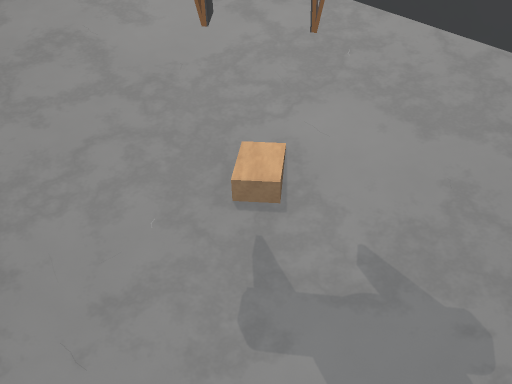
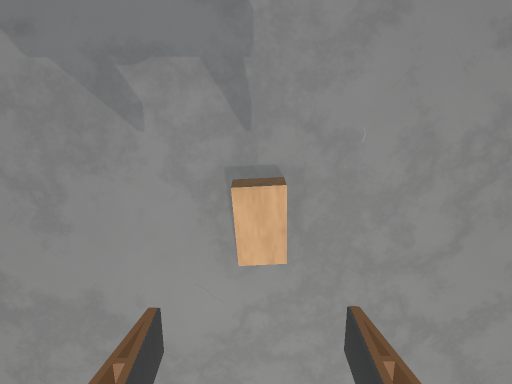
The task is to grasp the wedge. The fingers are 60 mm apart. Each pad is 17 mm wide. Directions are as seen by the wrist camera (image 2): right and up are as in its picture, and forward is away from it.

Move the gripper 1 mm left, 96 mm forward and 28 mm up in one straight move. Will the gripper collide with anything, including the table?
No.
